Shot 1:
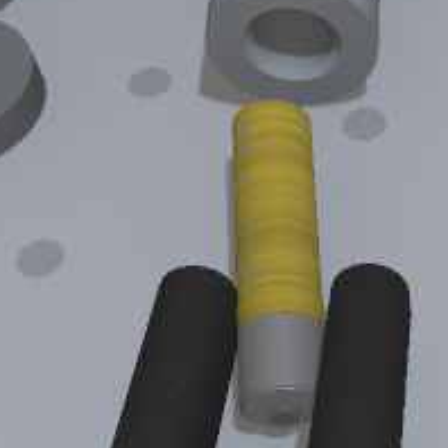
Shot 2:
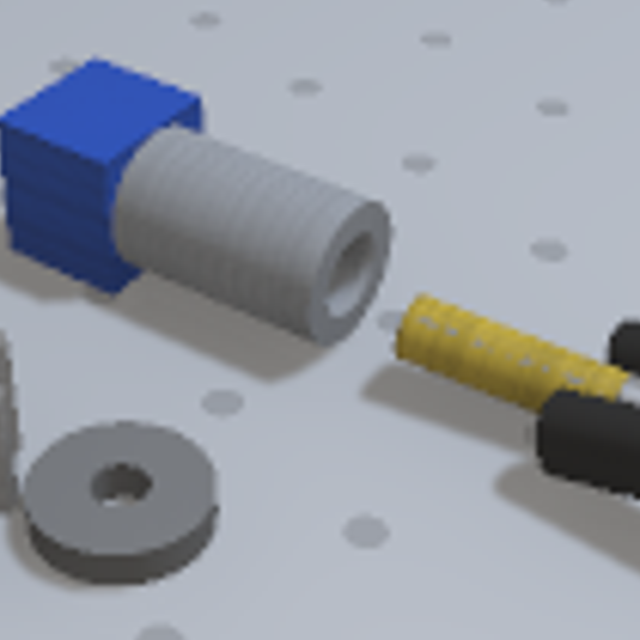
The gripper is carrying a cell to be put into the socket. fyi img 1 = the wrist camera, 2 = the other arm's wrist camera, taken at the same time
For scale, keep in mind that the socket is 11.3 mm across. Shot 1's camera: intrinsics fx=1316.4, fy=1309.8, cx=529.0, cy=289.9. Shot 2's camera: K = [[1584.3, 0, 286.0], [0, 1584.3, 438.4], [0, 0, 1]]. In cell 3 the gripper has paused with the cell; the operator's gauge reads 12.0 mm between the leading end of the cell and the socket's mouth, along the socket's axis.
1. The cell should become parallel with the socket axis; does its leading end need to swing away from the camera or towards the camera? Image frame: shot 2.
away
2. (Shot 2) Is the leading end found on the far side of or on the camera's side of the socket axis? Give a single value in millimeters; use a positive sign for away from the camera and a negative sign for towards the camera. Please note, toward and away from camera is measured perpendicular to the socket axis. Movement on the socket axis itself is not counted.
0
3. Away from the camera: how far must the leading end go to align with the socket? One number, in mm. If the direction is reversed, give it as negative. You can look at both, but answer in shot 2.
0
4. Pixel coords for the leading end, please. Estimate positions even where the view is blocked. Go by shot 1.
(271, 123)
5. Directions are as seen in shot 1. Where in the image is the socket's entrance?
(292, 45)
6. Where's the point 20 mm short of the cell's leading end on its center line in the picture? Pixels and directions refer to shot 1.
(277, 243)
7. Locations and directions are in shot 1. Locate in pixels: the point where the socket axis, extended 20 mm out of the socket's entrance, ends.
(283, 152)
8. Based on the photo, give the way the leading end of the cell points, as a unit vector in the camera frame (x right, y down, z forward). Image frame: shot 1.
[-0.14, -0.83, 0.53]
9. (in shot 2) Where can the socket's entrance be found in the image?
(351, 274)
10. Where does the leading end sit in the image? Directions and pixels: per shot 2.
(408, 325)
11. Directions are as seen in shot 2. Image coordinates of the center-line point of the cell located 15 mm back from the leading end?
(499, 361)
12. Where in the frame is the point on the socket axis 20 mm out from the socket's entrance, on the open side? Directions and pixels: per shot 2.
(464, 320)
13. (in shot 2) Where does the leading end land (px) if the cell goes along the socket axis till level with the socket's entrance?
(341, 297)
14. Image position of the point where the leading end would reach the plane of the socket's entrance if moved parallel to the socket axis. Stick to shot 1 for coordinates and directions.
(277, 60)
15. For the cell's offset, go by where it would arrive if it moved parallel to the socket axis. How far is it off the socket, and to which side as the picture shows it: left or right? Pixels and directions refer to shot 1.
2 mm to the left
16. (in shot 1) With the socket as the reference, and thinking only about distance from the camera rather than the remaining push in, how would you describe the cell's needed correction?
Closer to the camera
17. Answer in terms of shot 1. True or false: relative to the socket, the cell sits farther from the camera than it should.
True
